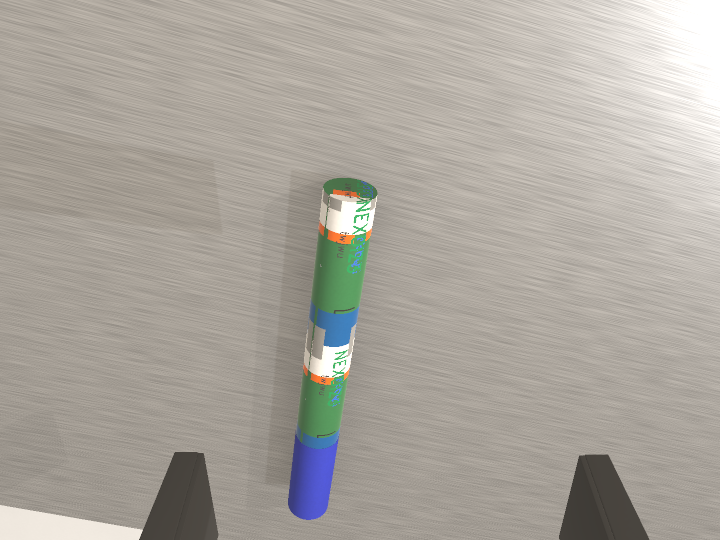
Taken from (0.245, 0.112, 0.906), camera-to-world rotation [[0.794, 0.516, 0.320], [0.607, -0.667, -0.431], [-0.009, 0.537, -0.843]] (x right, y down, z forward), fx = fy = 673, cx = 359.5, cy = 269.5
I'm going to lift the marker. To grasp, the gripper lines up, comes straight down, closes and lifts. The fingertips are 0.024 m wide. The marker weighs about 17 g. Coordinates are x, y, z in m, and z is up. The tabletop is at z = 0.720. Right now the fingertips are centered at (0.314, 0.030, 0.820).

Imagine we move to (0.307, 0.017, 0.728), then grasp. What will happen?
It's held firmly, and lifts cleanly.
